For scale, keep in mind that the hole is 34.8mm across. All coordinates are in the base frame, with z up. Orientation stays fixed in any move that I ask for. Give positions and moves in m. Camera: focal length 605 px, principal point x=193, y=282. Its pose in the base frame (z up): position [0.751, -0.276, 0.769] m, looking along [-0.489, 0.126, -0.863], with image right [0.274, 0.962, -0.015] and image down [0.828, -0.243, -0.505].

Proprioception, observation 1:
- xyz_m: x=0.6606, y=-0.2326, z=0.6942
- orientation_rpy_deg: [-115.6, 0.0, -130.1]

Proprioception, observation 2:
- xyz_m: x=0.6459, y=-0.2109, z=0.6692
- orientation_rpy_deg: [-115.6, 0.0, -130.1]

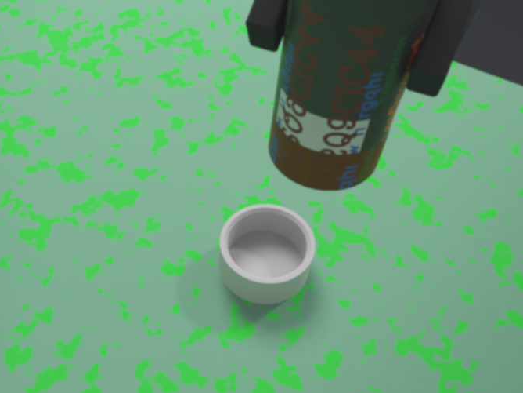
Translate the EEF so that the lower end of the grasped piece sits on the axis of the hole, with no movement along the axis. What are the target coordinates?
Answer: x=0.6225, y=-0.2125, z=0.6692
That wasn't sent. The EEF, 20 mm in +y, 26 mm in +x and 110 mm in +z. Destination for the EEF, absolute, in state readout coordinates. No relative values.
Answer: x=0.6719, y=-0.1909, z=0.7792
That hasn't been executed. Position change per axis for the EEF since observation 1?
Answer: x=-0.0147, y=0.0217, z=-0.0250
